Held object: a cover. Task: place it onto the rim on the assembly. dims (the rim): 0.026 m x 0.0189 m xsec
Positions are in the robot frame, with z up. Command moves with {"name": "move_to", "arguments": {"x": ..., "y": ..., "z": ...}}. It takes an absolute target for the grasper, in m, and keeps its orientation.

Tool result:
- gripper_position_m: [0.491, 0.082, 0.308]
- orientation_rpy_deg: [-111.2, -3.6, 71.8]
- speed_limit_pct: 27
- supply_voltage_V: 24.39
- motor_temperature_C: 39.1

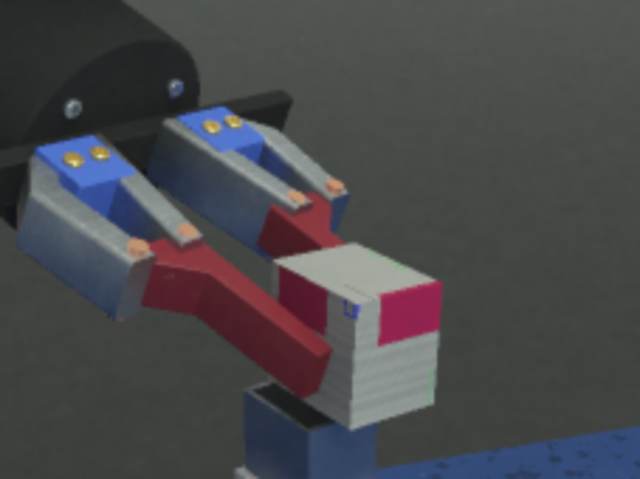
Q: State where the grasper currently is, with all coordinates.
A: [0.491, 0.082, 0.308]
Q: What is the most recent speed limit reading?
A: 27%
